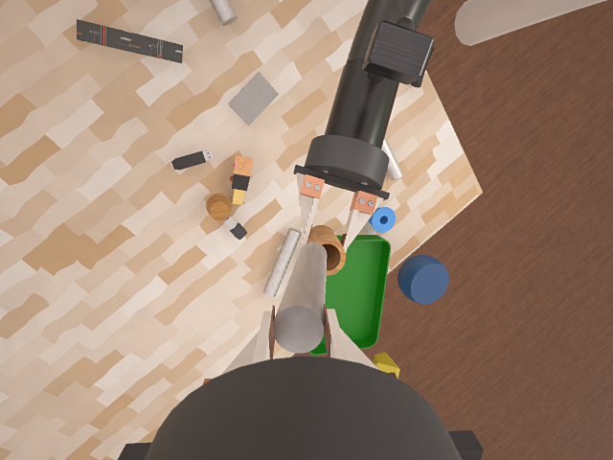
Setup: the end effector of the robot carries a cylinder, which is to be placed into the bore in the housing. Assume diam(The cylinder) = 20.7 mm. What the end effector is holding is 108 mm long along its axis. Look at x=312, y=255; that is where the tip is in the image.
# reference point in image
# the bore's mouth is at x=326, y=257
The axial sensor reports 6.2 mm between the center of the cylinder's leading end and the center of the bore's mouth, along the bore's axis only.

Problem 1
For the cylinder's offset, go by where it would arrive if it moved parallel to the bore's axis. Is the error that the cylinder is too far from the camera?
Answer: No
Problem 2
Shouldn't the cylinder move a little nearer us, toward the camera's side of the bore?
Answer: No
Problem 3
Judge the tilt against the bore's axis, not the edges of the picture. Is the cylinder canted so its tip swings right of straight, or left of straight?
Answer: Right
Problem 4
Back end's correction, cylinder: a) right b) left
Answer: a
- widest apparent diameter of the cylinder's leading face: 28 px
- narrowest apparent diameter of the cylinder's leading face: 27 px
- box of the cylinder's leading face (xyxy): [299, 242, 326, 268]
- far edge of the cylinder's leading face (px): x=316, y=268
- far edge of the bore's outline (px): x=330, y=270
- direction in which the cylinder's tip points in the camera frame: [0.08, -0.19, 0.98]
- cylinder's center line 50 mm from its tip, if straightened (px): x=317, y=278
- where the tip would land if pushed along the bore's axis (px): x=312, y=253
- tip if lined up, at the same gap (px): x=327, y=259
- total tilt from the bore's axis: 6°
